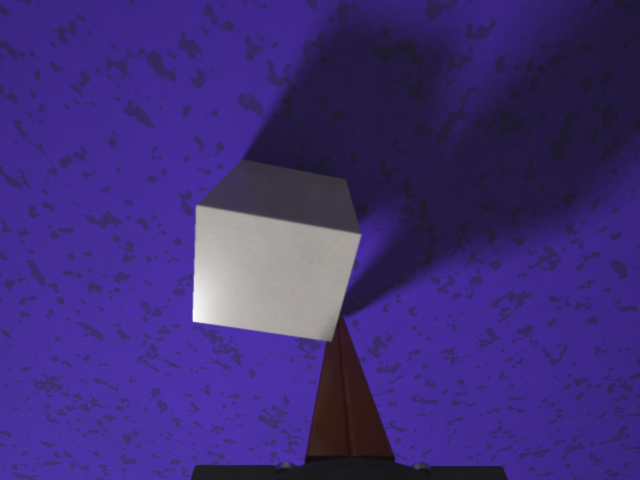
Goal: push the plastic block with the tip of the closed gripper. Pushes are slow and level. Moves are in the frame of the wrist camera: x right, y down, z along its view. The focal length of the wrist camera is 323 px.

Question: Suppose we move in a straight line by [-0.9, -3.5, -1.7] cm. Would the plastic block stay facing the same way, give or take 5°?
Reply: No

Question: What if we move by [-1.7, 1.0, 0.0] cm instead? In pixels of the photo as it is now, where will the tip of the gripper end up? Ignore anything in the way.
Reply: [301, 343]
